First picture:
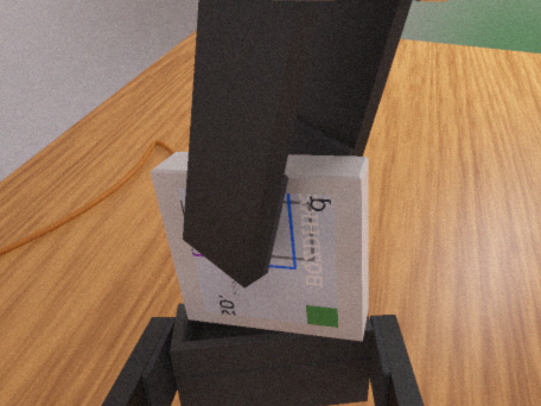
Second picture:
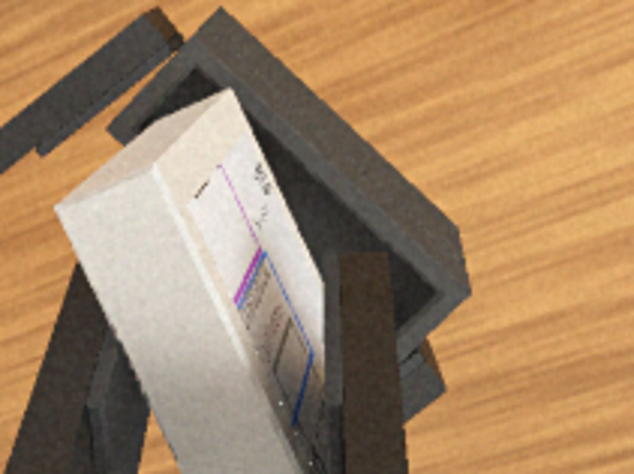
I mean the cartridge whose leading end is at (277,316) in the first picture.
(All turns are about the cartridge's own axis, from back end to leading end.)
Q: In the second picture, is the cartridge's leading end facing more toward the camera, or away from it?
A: away
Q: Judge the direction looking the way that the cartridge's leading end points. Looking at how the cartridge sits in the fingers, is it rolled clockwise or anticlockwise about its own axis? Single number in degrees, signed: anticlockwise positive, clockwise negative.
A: 24
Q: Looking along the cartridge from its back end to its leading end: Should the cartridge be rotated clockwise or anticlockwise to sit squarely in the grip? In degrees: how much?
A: 24° clockwise
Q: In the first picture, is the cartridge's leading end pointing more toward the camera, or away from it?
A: away
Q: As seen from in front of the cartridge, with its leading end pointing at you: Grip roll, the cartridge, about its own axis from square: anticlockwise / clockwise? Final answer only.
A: clockwise
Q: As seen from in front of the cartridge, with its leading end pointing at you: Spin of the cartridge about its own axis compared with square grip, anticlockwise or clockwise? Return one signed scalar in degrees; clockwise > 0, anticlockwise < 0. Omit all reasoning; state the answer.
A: 24
